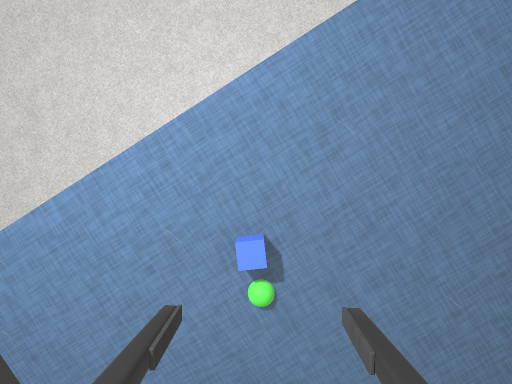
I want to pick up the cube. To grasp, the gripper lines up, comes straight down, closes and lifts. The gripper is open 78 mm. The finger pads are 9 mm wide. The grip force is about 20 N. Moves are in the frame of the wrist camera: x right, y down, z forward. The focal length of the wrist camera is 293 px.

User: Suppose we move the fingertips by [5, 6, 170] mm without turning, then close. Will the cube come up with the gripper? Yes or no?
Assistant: Yes
